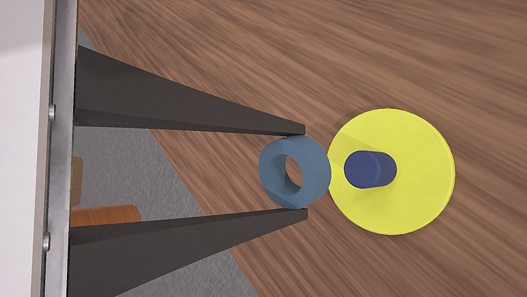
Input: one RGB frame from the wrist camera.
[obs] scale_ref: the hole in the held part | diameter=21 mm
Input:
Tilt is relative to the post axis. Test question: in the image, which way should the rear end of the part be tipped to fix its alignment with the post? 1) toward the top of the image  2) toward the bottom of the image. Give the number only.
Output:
1
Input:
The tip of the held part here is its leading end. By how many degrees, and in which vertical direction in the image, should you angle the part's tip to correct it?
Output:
14° down
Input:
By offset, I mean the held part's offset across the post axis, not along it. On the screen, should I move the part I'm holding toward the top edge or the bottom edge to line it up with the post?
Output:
bottom
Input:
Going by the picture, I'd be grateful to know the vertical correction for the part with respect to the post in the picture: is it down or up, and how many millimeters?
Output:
Down, 1 mm
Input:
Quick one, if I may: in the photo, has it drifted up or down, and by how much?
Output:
Up, 1 mm
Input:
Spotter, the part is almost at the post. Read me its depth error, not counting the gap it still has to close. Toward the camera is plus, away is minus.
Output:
-22 mm
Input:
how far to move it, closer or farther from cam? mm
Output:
closer, 22 mm
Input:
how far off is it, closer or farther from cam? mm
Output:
farther, 22 mm
